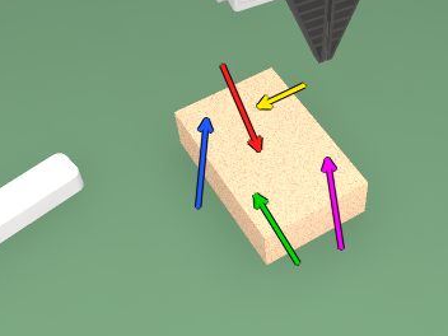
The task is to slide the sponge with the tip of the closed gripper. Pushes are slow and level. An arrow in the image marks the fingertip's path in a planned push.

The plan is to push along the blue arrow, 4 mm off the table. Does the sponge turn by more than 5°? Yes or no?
Yes
